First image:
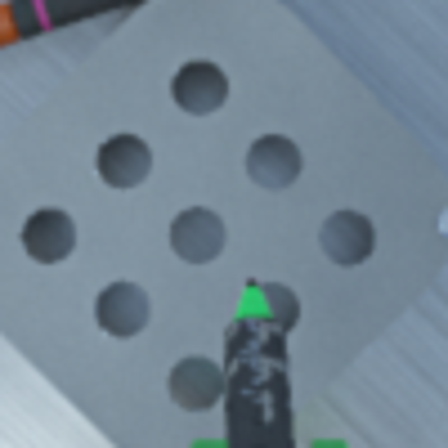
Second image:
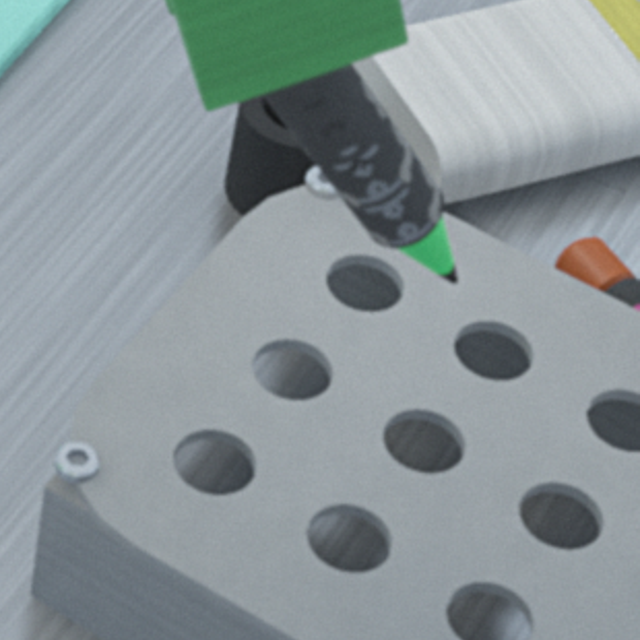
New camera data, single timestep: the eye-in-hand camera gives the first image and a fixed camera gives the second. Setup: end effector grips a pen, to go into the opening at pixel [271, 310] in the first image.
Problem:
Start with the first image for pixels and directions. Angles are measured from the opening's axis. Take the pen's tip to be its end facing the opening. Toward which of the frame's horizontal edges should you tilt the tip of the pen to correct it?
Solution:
Toward the bottom edge

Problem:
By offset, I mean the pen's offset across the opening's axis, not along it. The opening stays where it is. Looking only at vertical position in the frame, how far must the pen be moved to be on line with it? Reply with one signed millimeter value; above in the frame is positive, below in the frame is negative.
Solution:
-6 mm

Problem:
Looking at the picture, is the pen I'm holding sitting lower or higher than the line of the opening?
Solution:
higher

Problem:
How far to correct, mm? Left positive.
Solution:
-4 mm
